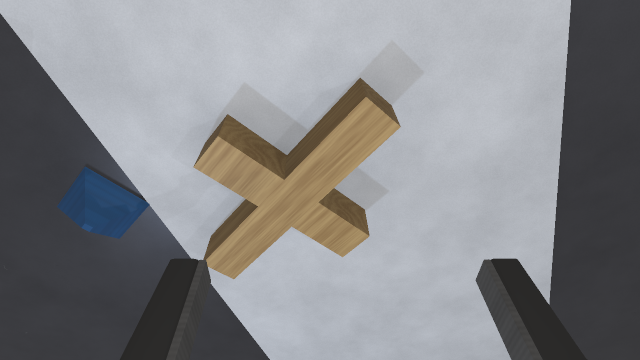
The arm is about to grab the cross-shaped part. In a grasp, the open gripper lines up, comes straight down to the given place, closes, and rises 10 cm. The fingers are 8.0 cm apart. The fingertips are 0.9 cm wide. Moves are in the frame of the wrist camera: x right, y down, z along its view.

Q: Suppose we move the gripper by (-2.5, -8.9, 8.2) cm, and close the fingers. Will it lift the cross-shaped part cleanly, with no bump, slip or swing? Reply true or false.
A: false

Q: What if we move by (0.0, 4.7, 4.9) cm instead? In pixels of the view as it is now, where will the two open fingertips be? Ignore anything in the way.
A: (243, 350) and (429, 348)

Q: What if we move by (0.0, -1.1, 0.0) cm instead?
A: (209, 231) and (478, 231)
